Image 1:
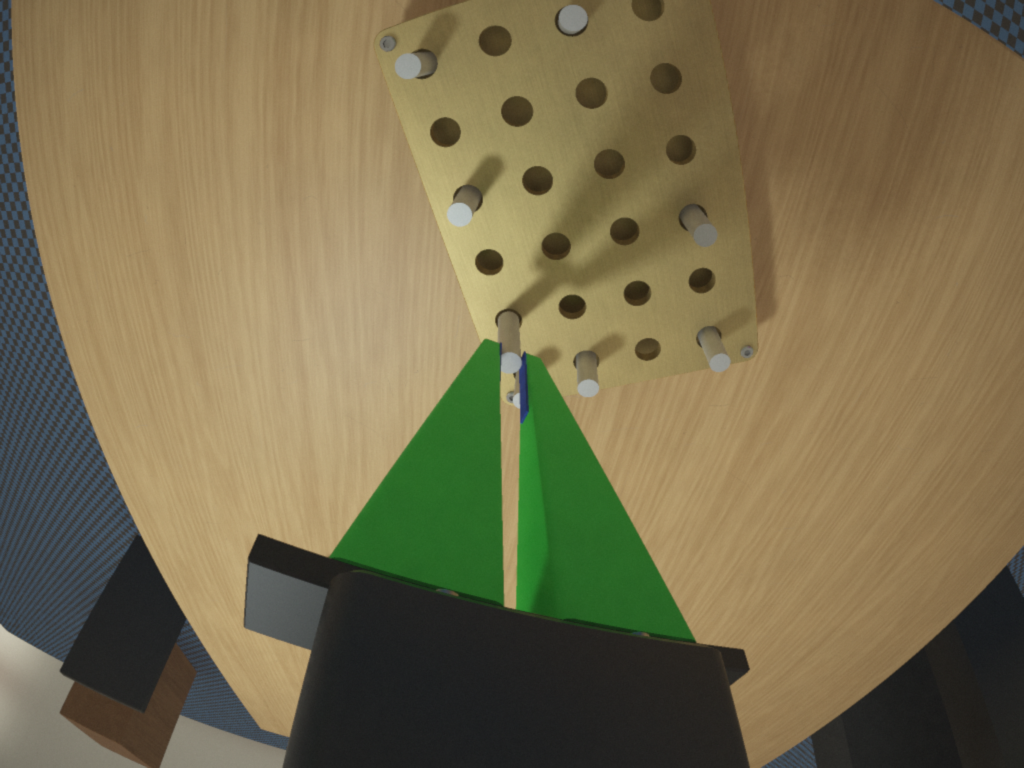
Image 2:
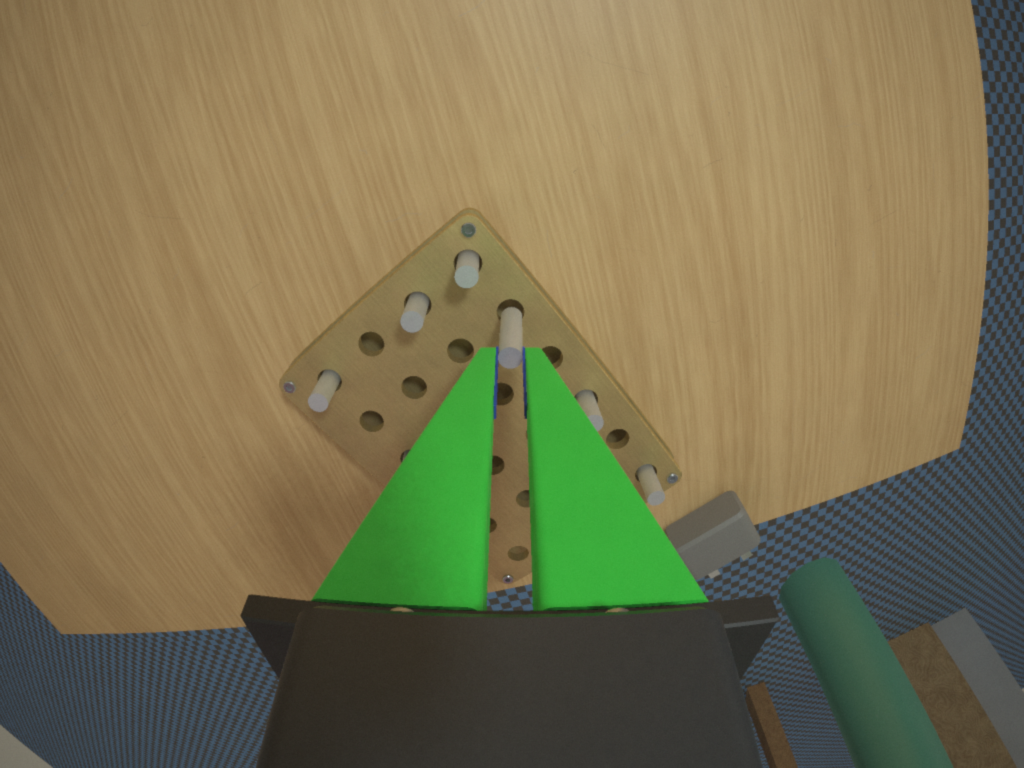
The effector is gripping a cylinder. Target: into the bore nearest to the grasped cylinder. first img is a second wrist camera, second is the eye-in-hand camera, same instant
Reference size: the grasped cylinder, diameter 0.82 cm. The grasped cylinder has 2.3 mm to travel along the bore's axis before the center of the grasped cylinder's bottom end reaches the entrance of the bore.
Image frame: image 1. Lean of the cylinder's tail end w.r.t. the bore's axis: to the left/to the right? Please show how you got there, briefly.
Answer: Leading end at [508, 321]
30 mm back along its center line: [509, 359]
If it were straight, that would be at [501, 363]
The difference has a component of 7.0 px to the right
At about 2.95 px/mm, that's 7.0 / 2.95 = 2.4 mm
Its tail end leans asin(2.4 / 30) = 5° that way, so its leading end points to the left
Final answer: Right

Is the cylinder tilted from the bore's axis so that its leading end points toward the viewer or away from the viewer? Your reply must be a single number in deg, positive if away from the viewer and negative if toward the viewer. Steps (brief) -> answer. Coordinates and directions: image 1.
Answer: Leading end at [508, 321]
30 mm back along its center line: [509, 359]
If it were straight, that would be at [501, 363]
The difference has a component of 4.8 px toward the viewer
At about 2.48 px/mm, that's 4.8 / 2.48 = 1.9 mm
Its tail end leans asin(1.9 / 30) = 4° that way, so its leading end points away from the viewer
Final answer: 4
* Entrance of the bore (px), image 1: [508, 320]
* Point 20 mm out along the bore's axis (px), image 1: [504, 347]
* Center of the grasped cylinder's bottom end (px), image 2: [511, 316]
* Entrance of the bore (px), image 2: [510, 312]
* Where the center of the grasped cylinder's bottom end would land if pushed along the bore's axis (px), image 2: [511, 314]
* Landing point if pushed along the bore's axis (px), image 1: [508, 318]
